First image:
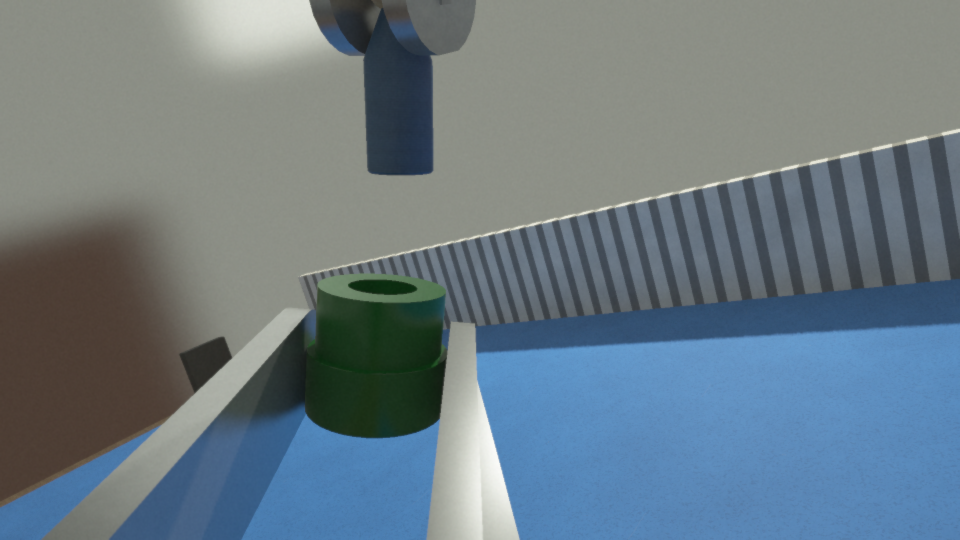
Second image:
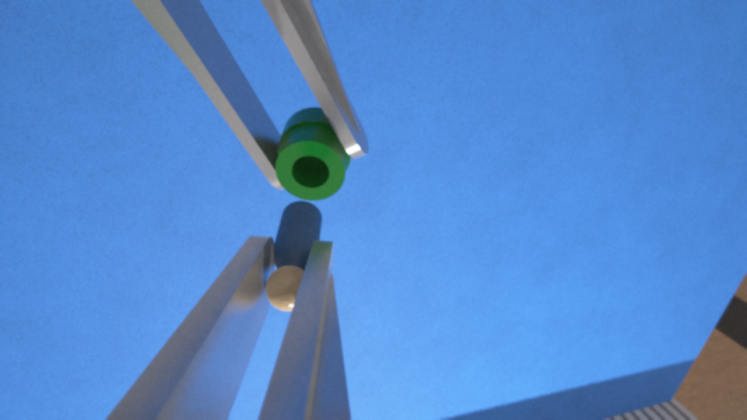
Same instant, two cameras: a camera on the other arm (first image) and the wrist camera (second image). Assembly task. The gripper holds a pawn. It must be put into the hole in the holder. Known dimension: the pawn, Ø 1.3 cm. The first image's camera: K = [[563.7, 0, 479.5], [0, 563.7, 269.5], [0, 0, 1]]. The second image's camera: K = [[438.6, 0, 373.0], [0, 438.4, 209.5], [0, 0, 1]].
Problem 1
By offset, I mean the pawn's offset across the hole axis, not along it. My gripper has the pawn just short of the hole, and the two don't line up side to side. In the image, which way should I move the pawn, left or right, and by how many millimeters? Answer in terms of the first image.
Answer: Left, 2.1 mm

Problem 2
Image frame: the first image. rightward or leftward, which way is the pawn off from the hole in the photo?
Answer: rightward

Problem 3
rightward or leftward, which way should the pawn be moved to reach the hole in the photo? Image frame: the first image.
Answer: leftward

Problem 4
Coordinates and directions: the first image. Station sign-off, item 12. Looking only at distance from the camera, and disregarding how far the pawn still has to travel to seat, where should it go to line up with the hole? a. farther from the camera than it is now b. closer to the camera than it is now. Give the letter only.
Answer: b

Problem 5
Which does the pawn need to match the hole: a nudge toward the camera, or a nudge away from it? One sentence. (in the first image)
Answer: It needs a nudge toward the camera.

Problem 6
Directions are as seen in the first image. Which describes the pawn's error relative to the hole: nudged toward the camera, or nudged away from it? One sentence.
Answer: It's nudged away from the camera.

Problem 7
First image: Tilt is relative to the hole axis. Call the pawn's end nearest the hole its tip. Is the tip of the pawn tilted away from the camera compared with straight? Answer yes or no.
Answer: yes

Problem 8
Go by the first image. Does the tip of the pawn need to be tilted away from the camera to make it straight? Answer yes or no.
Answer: no

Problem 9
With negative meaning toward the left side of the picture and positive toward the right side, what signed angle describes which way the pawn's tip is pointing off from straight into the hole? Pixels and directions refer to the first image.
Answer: +5°
